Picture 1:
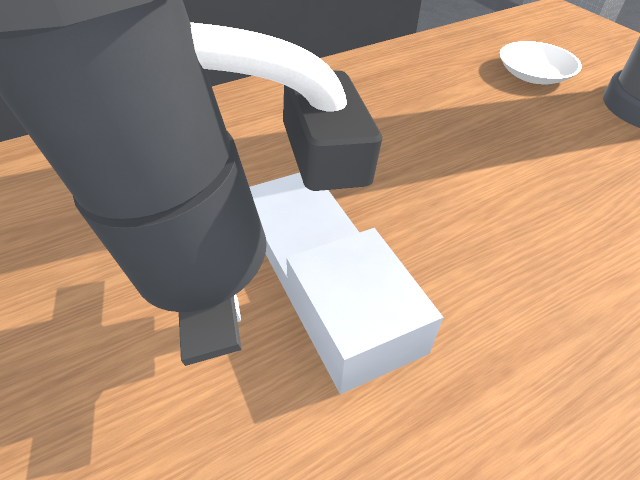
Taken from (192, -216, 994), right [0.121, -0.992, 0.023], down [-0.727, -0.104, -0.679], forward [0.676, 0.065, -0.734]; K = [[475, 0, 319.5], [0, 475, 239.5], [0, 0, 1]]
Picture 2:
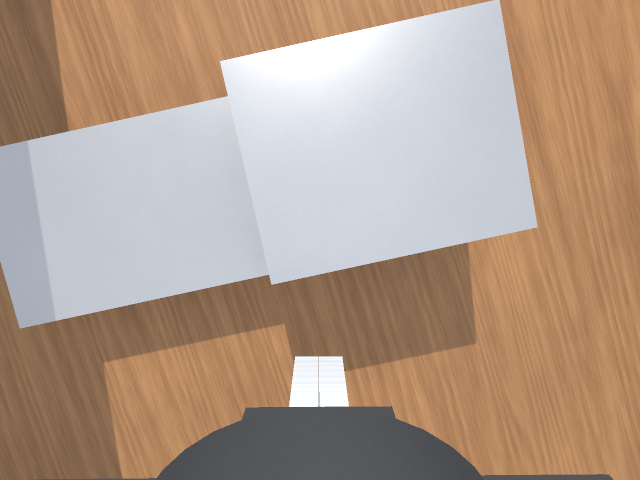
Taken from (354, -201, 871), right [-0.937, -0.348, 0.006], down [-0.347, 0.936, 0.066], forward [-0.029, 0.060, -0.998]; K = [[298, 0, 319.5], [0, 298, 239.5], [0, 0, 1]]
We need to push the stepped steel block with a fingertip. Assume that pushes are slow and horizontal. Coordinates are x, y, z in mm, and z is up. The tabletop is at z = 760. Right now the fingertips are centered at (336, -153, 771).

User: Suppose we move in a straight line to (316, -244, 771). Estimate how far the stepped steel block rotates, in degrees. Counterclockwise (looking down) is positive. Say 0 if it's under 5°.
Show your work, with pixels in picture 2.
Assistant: The push goes from (318, 368) to (471, 136).
In picture 2, it goes mostly up.
The center of mass is at (278, 182).
The push's line passes right of the center of mass.
Pushing up, right of the center of mass, turns it counterclockwise.
Answer: 22

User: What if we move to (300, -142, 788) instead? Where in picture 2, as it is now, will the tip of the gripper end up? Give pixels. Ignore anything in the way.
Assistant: (419, 471)

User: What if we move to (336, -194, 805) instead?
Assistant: (383, 277)
